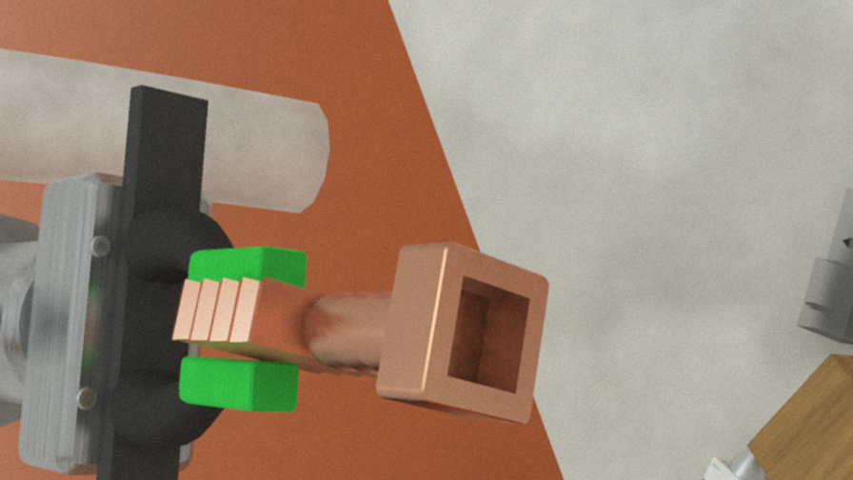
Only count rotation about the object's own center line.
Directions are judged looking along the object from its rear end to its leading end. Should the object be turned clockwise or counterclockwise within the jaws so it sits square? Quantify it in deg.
9° clockwise
